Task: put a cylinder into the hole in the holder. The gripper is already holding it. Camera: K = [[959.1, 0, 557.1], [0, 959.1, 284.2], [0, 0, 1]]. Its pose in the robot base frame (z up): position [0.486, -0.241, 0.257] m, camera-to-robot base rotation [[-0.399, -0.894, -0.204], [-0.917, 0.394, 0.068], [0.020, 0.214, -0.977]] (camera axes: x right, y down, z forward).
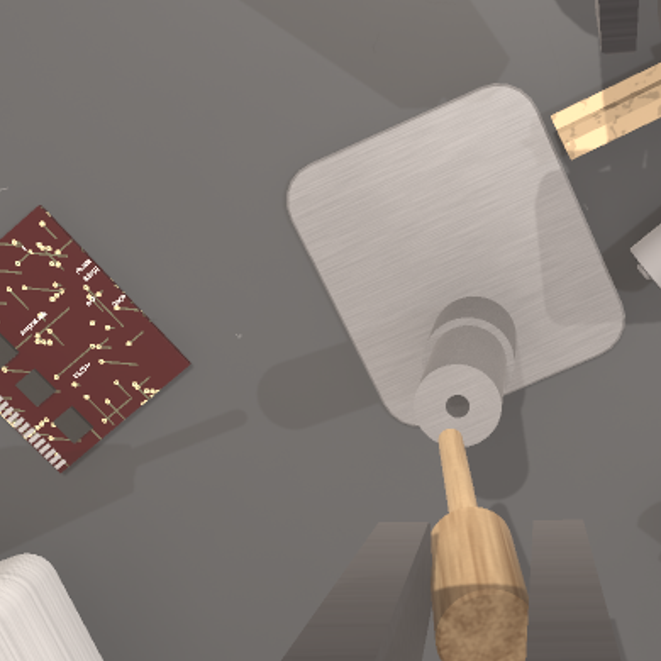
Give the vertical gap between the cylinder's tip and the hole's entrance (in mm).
17.1
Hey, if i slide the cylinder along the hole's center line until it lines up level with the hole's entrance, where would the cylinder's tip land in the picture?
x=457, y=410
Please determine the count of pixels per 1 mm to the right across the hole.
4.6
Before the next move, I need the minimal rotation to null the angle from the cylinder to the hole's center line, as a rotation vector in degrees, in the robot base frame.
[-8, 3, 0]
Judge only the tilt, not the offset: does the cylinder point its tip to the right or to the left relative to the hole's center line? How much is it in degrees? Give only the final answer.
8° left
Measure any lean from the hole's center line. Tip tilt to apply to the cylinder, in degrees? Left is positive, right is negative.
-8°
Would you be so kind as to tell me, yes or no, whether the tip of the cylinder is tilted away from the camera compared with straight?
Yes
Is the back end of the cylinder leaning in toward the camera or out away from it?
toward
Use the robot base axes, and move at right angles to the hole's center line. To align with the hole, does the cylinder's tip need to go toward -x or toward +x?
+x
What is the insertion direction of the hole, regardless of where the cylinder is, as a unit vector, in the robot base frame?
[0.00, 0.00, -1.00]
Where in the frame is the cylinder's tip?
x=450, y=440
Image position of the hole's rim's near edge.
x=460, y=395
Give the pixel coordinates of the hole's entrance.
x=457, y=406
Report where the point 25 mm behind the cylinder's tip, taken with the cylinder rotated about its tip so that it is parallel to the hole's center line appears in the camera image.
x=437, y=493
